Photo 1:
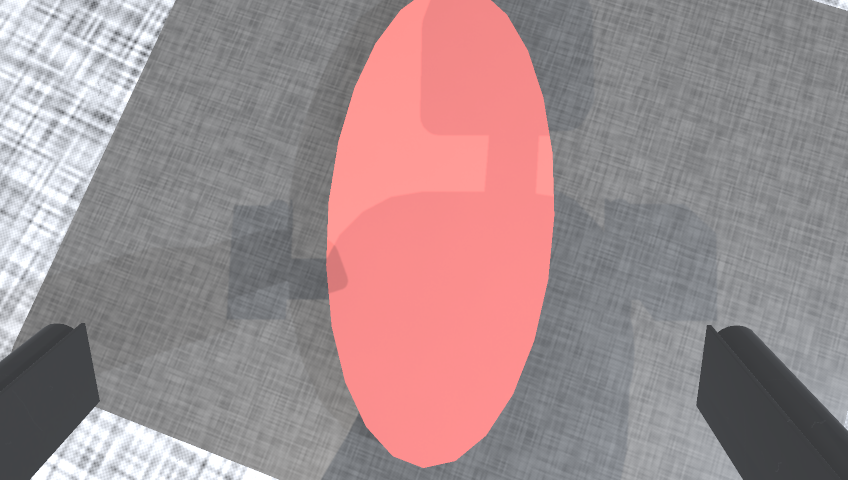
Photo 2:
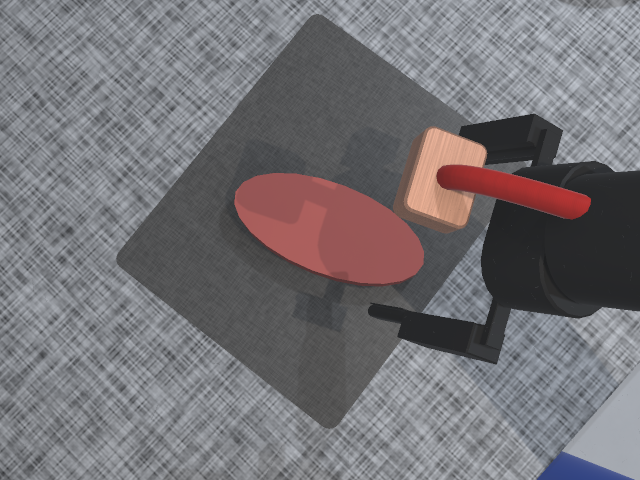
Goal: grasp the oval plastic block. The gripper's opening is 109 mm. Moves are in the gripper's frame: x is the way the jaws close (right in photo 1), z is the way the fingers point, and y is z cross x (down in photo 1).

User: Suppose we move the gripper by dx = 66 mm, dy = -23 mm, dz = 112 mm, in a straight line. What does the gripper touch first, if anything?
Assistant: Nothing

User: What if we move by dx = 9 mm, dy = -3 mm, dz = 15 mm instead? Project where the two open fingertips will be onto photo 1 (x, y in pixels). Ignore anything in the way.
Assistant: (170, 311) and (718, 313)

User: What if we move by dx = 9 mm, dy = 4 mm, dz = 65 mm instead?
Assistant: (247, 261) and (649, 261)

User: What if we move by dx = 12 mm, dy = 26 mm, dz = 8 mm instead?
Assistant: (188, 457) and (730, 462)

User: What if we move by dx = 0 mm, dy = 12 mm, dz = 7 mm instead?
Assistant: (120, 397) and (680, 401)

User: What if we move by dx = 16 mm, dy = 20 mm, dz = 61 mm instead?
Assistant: (271, 318) and (670, 319)

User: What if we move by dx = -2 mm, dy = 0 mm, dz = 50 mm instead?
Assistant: (184, 265) and (621, 265)

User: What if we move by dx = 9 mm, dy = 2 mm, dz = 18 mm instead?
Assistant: (181, 329) and (712, 331)

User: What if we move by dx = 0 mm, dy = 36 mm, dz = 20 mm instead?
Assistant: (164, 460) and (649, 465)
